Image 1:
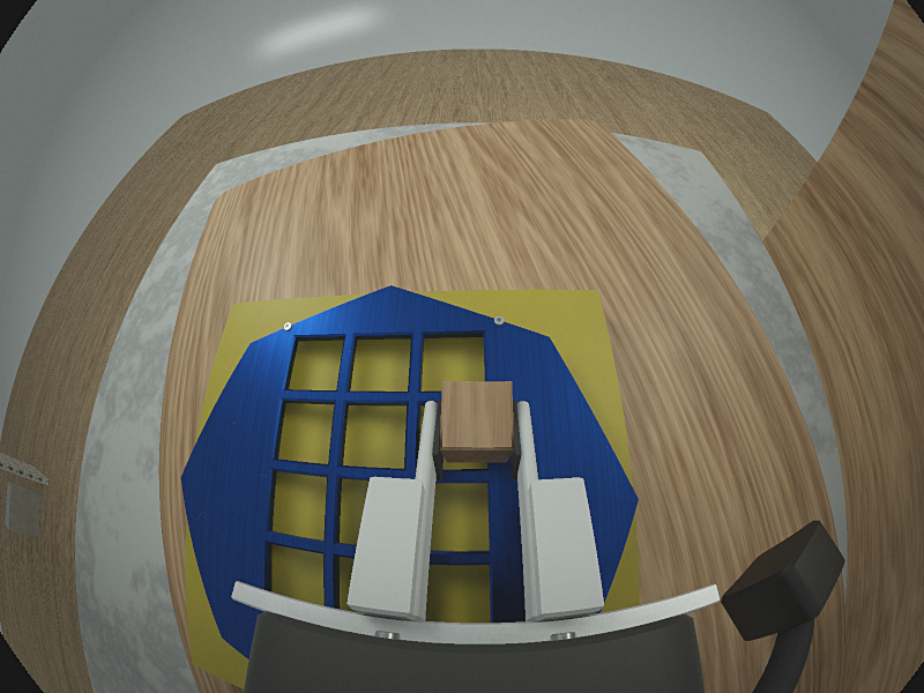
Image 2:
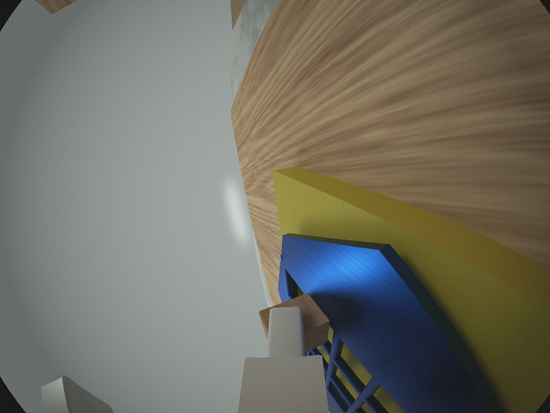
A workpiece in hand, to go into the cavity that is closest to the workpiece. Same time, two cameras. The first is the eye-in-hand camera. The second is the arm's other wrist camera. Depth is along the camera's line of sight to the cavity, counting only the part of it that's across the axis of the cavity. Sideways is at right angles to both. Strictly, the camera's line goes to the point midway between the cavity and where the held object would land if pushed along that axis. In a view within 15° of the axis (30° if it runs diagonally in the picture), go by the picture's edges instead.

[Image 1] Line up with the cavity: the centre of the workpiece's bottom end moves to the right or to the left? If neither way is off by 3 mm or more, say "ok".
left
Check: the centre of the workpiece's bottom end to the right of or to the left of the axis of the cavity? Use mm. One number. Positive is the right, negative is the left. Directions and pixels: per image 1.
10
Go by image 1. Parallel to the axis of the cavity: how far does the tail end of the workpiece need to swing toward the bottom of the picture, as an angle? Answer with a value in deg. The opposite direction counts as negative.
0
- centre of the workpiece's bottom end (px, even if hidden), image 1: [476, 434]
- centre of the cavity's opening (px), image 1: [452, 435]
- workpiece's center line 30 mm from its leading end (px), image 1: [477, 414]
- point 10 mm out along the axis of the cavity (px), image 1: [450, 429]
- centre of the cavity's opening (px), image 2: [318, 326]
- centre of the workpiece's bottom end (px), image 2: [318, 317]
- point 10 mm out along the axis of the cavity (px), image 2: [303, 333]
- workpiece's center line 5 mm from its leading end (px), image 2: [311, 321]
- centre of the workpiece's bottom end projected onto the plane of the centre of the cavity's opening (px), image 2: [318, 317]
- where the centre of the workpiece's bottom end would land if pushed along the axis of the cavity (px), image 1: [476, 434]
